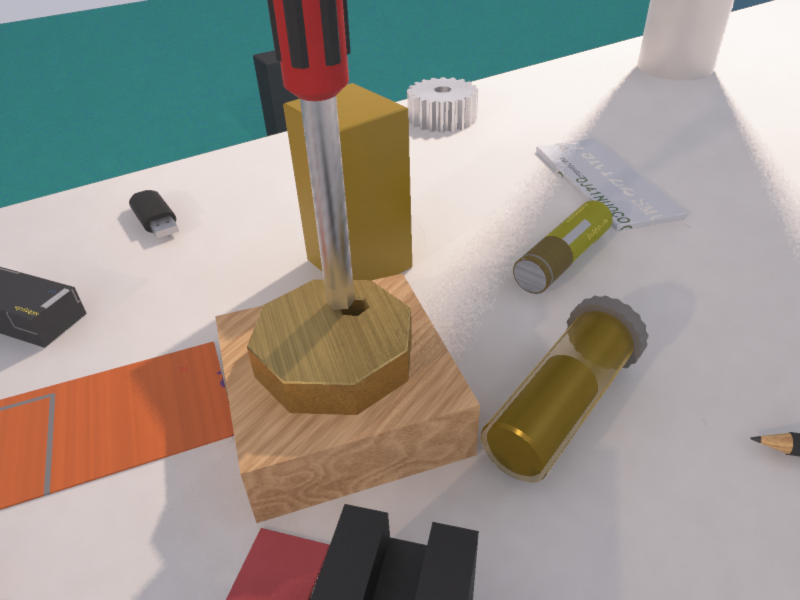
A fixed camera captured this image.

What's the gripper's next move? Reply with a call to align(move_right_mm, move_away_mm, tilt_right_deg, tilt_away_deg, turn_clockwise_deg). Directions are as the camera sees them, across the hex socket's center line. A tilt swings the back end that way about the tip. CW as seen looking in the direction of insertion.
align(4.2, -2.4, 0, 2, 17)

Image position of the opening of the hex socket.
(353, 306)

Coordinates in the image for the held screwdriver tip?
(340, 302)

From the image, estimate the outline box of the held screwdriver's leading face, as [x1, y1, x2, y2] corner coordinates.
[329, 295, 352, 309]

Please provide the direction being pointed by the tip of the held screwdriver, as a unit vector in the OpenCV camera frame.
[0.02, 0.75, 0.66]

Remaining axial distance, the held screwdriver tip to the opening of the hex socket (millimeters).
0.3 mm

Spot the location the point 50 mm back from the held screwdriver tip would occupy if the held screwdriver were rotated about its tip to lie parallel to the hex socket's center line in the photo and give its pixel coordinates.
(325, 173)

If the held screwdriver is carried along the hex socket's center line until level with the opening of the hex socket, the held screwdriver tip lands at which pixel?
(340, 303)
